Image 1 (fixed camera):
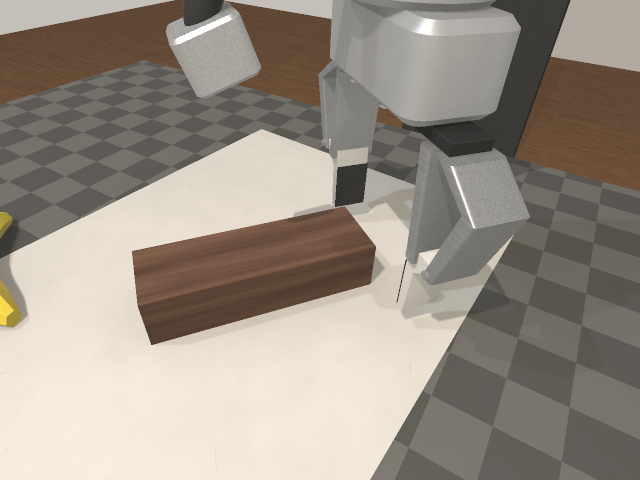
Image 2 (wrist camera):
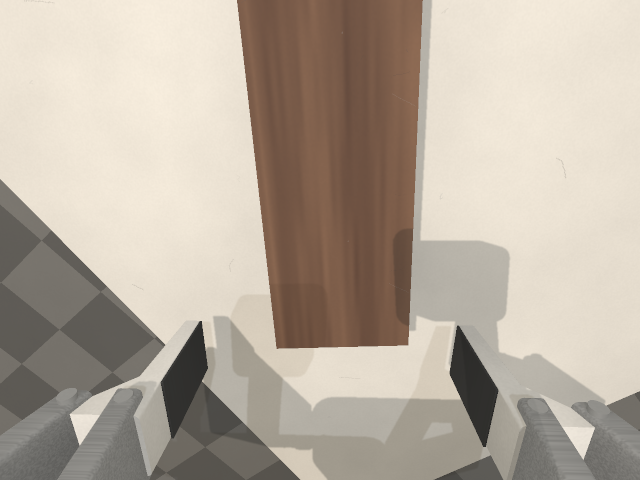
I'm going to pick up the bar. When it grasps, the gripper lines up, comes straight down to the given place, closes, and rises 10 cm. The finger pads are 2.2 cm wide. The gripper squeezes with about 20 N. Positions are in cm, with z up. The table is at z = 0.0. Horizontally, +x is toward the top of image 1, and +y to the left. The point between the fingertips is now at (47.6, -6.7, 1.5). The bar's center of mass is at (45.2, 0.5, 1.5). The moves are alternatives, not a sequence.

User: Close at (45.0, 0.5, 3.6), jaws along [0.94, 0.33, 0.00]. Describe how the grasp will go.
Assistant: The fingers miss it, and close on air.

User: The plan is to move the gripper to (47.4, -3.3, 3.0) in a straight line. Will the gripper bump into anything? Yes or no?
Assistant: No

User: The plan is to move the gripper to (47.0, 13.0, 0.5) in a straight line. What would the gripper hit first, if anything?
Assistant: The bar

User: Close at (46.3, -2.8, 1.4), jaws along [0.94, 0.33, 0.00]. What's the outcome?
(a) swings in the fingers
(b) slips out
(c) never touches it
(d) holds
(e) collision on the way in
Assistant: d

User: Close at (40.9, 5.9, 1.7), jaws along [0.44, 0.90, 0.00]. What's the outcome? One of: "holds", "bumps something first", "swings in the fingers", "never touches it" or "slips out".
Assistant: slips out

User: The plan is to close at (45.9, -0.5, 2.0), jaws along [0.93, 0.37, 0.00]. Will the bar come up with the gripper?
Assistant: Yes.

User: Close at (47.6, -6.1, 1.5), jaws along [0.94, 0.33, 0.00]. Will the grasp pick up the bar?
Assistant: Yes

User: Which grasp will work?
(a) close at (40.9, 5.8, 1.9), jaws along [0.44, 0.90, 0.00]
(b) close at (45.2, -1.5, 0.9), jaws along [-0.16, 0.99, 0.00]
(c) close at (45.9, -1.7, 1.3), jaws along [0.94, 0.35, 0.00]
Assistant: (c)

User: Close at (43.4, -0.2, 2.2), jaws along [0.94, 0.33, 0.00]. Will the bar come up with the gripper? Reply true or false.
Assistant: true
